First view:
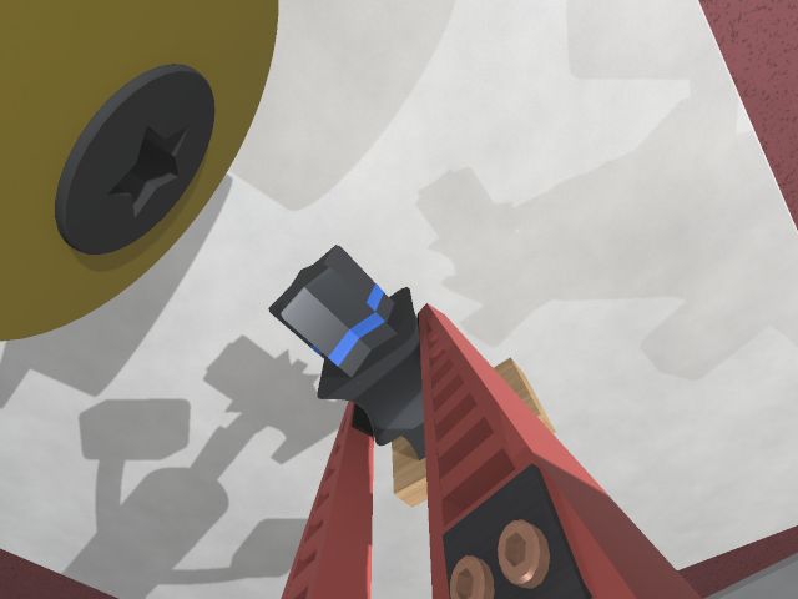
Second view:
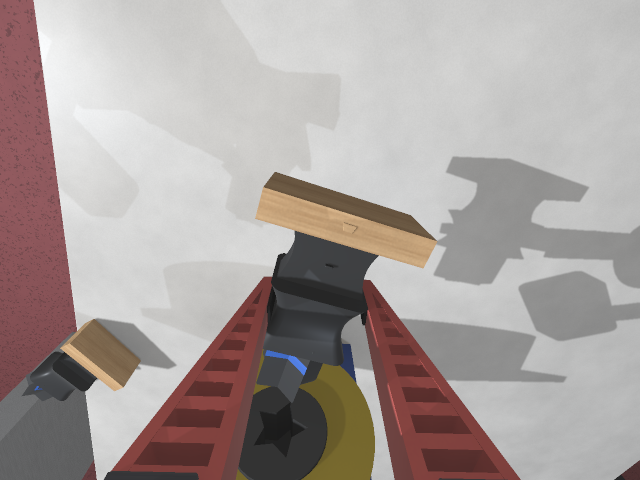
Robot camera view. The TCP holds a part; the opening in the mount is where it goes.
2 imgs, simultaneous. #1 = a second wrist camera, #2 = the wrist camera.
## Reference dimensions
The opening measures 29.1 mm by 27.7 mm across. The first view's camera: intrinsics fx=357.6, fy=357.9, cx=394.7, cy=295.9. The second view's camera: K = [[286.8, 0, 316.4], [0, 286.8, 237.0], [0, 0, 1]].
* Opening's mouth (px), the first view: (153, 169)
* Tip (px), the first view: (302, 279)
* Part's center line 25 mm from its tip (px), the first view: (362, 336)
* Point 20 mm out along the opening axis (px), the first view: (227, 214)
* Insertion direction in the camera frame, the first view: [-0.82, -0.52, -0.25]
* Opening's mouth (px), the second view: (279, 427)
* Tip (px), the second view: (284, 374)
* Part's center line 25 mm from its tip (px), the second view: (300, 333)
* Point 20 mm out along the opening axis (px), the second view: (279, 403)
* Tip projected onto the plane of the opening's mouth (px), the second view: (285, 433)
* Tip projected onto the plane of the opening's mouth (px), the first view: (141, 181)
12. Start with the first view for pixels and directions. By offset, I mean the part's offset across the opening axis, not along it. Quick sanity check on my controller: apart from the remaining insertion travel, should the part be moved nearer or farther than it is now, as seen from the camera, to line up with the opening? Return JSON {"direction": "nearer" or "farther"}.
{"direction": "farther"}
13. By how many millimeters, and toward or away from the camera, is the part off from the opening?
1 mm toward the camera.
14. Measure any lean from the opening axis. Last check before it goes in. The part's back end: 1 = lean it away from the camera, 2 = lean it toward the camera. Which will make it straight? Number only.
2
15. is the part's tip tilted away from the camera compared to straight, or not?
no
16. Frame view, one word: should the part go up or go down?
up
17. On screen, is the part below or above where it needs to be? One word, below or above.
below
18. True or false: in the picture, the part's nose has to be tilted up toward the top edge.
False
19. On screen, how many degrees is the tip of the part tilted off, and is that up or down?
12°, up
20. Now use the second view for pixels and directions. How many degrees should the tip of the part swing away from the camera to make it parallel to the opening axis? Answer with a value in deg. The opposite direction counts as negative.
2
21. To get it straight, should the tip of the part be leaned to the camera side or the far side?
Lean it 2° to the far side.
